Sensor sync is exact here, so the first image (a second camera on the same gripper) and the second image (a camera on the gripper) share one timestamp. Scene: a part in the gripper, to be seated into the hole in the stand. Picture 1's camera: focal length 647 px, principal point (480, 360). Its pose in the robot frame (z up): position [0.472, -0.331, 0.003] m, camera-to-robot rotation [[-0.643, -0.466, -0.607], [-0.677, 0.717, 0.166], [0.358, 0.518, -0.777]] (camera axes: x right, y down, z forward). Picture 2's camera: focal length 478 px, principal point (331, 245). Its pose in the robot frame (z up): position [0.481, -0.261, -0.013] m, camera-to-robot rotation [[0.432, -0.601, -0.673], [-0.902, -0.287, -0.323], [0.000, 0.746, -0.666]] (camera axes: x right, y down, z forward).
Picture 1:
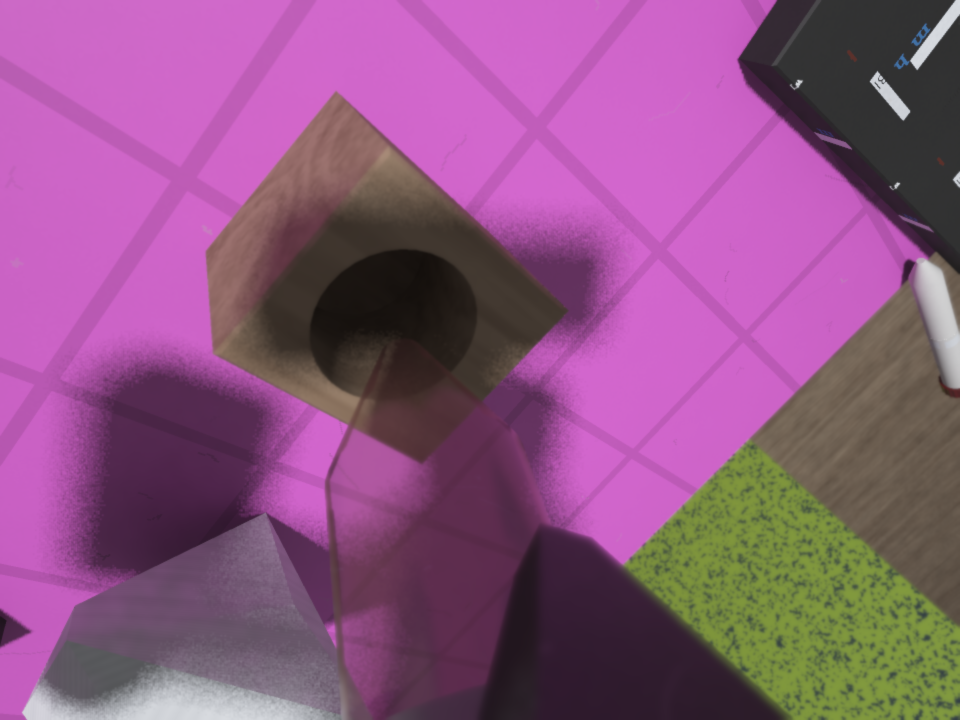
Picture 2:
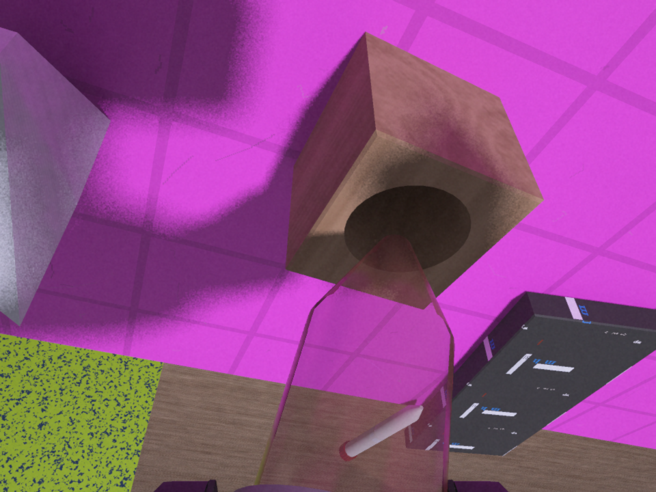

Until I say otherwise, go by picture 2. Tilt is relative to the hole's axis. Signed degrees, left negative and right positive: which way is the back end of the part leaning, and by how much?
-12°

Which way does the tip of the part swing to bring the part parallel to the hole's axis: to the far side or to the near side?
Near side
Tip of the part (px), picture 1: (401, 354)
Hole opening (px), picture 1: (397, 329)
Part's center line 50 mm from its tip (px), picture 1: (471, 682)
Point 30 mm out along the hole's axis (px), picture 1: (460, 447)
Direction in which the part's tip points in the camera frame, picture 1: [-0.23, -0.69, 0.69]
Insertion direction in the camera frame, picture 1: [-0.36, -0.52, 0.78]
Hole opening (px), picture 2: (406, 233)
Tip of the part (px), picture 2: (395, 245)
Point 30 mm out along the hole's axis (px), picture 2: (424, 357)
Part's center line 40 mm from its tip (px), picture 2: (362, 423)
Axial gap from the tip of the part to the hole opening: 3.2 mm
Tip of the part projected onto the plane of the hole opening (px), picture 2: (394, 235)
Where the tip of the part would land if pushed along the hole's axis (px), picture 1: (396, 344)
